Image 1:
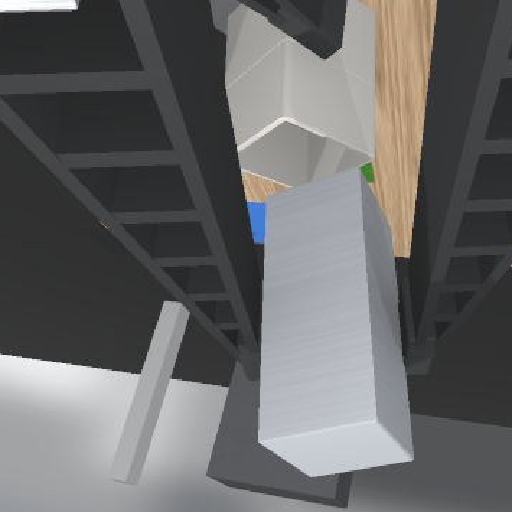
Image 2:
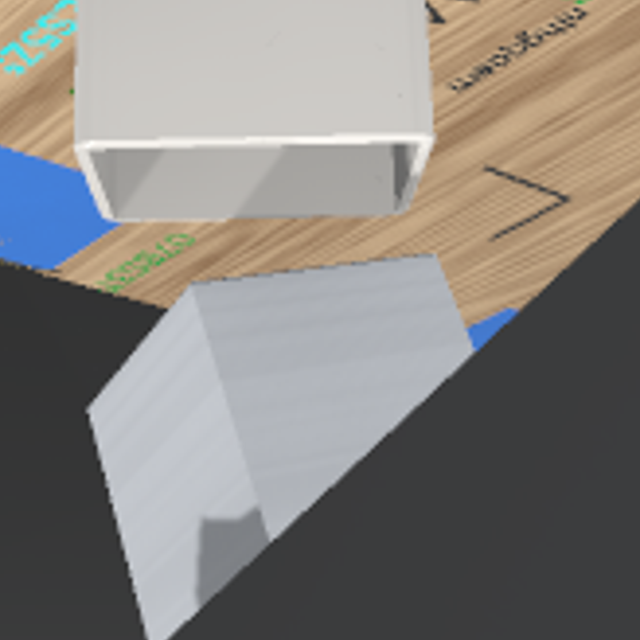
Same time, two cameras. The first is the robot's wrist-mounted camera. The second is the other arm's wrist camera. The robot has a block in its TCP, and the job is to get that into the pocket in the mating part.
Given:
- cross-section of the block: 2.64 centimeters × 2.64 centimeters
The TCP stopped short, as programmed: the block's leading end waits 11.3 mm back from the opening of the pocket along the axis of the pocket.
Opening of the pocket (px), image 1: (297, 160)
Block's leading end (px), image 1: (331, 212)
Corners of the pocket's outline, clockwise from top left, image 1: (224, 162), (285, 120), (371, 158), (306, 192)
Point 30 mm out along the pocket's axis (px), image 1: (294, 268)
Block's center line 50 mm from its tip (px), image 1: (337, 372)
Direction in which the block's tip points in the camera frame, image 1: [-0.04, -0.87, 0.50]
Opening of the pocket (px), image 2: (255, 184)
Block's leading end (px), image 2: (258, 328)
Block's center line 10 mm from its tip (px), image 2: (291, 428)
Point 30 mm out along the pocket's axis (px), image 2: (261, 532)
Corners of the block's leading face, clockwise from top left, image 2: (189, 280), (434, 250), (315, 368), (86, 405)
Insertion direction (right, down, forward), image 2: [-0.03, -0.92, 0.39]
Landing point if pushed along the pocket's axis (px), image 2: (256, 212)
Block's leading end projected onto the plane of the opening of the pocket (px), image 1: (331, 174)
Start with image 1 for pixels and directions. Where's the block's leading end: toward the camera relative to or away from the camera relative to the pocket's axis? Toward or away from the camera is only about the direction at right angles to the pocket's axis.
Away
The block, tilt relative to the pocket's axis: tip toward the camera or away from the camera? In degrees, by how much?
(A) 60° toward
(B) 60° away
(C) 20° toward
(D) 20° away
D
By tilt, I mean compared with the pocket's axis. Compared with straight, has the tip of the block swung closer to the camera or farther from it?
farther
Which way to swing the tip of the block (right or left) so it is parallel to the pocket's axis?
Right
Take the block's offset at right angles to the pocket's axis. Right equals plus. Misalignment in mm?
9.5 mm
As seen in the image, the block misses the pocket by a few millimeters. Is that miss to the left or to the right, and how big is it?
To the right, 9.5 mm
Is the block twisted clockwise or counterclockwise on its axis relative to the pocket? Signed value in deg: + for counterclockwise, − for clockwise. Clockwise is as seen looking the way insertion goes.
-27
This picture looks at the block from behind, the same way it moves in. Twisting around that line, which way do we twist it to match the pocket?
Counterclockwise.
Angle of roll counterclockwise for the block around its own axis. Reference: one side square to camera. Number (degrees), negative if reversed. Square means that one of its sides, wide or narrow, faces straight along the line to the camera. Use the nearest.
21
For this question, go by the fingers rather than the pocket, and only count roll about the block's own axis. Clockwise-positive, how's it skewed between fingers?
-21°
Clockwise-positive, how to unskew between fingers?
+21°
